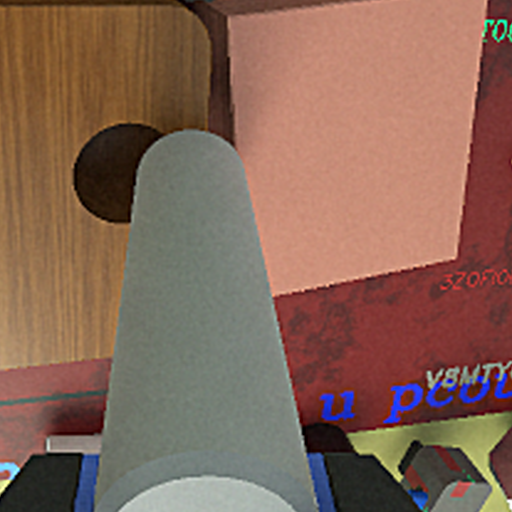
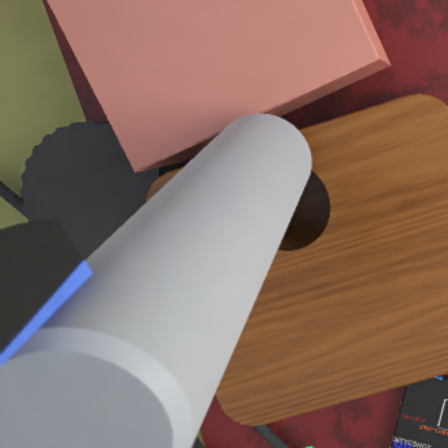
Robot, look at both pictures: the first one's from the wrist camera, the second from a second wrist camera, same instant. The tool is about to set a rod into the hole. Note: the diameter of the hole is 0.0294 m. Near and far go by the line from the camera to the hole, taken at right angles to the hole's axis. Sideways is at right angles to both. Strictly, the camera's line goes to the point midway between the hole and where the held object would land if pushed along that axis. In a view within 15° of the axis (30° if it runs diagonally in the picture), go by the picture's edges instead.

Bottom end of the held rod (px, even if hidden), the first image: [191, 178]
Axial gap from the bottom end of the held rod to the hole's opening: 3.8 mm

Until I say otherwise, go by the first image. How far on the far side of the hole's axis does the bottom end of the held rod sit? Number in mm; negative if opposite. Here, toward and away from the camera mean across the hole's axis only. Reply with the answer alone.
8.0

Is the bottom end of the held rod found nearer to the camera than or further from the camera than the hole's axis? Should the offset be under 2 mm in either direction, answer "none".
Further

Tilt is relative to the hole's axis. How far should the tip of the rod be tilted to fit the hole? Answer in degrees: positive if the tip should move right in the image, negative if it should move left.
-12°

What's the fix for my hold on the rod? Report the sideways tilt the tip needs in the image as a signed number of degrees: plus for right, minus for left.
-12°
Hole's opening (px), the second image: [285, 206]
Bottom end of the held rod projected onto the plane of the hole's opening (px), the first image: [187, 173]
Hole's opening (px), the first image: [127, 175]
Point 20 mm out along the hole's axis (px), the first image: [141, 206]

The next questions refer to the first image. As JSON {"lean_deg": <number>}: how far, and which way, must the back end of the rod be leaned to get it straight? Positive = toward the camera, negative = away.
{"lean_deg": -6}

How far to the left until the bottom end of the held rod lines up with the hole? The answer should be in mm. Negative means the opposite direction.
14.6

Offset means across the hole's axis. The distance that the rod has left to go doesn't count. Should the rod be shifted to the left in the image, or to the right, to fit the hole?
It should be shifted to the left.
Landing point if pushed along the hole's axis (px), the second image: [269, 156]
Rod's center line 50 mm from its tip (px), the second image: [218, 224]
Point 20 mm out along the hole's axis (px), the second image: [265, 218]
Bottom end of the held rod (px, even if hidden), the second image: [265, 157]
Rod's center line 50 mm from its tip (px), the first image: [195, 275]

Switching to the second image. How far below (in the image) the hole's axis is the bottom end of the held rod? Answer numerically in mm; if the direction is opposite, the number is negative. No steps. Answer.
-16.4
